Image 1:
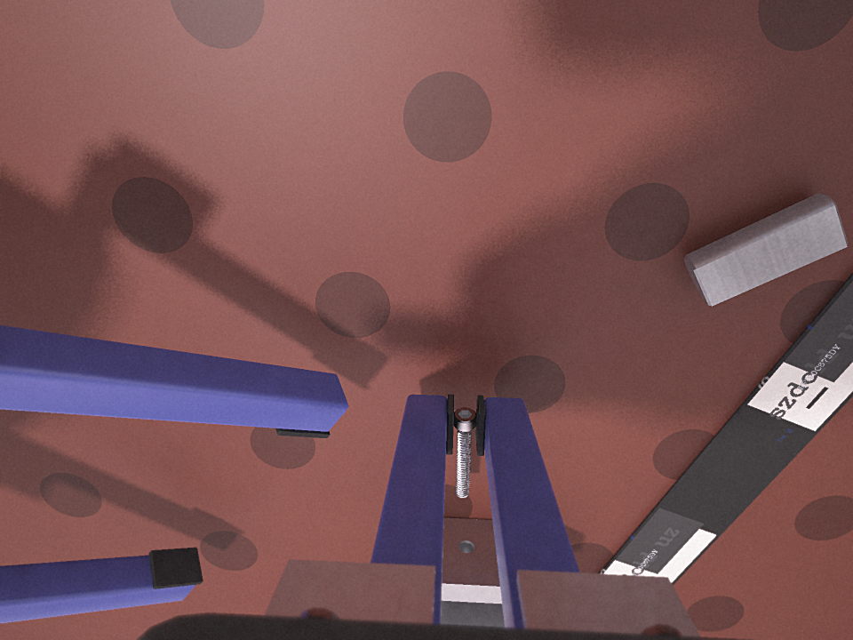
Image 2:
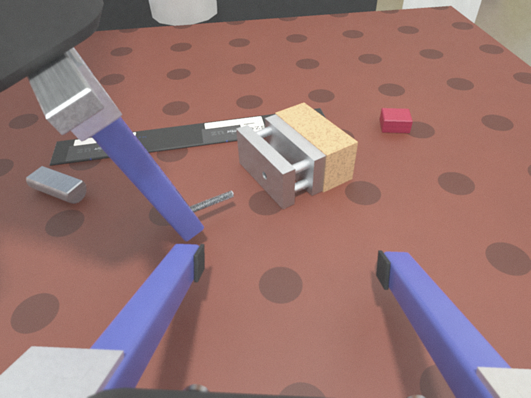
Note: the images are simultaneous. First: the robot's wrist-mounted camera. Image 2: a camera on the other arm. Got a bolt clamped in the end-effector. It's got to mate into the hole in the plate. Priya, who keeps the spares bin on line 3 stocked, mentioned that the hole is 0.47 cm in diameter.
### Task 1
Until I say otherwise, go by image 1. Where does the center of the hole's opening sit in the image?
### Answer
[466, 546]

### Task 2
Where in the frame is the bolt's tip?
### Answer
[462, 492]

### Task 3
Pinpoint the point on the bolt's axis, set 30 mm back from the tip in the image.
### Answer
[465, 416]

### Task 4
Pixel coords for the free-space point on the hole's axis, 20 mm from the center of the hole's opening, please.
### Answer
[470, 499]

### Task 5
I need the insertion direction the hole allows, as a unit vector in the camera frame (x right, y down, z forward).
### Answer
[-0.03, 0.87, 0.50]

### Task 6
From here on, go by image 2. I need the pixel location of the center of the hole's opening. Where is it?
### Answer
[264, 175]

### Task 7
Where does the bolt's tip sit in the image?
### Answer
[232, 193]

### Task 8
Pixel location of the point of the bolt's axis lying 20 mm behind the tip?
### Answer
[197, 207]

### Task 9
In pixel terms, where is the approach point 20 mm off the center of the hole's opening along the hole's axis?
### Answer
[232, 189]

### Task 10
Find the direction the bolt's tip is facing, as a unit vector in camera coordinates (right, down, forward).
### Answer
[0.83, -0.34, 0.44]

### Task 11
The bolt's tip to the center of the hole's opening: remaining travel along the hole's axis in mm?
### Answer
21.4 mm

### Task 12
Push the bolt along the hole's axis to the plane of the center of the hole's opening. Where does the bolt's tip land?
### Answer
[266, 179]

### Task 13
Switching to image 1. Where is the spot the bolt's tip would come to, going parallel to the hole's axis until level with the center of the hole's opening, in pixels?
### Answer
[458, 543]

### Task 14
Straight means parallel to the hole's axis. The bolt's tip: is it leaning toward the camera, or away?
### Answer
away

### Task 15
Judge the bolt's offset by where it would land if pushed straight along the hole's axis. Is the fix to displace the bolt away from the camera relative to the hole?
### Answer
No

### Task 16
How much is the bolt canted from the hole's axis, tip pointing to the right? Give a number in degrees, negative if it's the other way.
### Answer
2

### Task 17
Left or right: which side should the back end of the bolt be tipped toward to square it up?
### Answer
Right

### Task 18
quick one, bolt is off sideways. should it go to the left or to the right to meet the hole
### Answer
to the right

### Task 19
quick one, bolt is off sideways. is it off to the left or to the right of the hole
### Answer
to the left

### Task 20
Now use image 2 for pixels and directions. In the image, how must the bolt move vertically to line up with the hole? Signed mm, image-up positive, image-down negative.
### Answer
+2.3 mm
